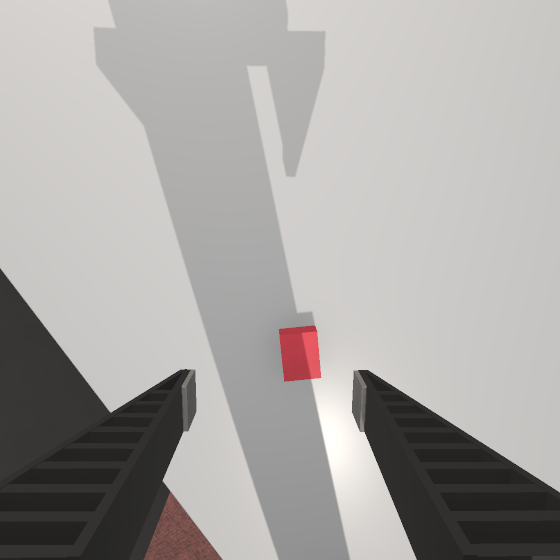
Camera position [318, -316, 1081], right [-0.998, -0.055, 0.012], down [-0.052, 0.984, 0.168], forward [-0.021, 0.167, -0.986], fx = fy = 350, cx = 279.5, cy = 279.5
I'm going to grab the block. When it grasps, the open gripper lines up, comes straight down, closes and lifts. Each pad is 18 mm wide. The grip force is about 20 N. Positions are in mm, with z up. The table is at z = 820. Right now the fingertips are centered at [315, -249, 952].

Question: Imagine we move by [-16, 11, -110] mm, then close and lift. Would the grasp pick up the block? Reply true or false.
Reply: false
